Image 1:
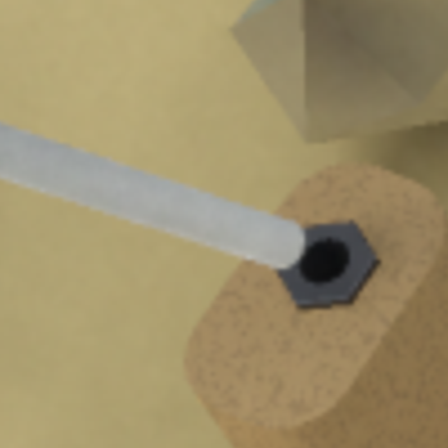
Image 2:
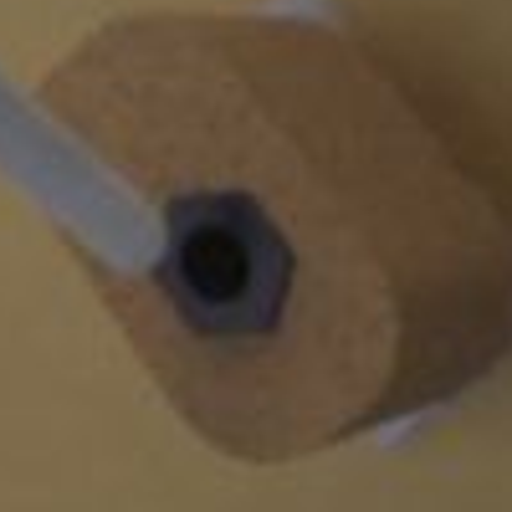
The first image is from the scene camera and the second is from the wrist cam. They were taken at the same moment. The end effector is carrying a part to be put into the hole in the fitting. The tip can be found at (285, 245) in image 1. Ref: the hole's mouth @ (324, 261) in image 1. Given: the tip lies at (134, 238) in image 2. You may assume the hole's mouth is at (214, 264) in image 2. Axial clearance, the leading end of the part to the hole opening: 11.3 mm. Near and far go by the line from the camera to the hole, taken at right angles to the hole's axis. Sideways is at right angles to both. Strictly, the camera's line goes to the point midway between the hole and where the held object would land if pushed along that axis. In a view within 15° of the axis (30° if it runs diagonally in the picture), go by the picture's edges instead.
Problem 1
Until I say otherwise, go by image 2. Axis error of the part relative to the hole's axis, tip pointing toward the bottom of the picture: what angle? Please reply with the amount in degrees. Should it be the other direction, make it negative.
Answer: 26
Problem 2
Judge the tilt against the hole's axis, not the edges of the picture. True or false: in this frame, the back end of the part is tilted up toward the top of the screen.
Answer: True
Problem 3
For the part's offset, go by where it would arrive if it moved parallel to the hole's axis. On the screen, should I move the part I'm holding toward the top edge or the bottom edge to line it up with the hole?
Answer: bottom
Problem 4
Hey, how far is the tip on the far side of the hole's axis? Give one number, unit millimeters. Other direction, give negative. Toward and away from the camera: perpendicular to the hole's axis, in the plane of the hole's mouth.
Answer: 2
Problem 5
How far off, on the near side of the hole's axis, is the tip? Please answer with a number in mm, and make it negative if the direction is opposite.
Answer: -2
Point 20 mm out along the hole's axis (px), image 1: (282, 193)
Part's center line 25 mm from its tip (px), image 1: (160, 203)
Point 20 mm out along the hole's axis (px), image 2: (114, 283)
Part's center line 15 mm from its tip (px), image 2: (56, 172)
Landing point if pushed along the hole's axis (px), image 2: (189, 229)
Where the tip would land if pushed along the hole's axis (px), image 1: (309, 283)
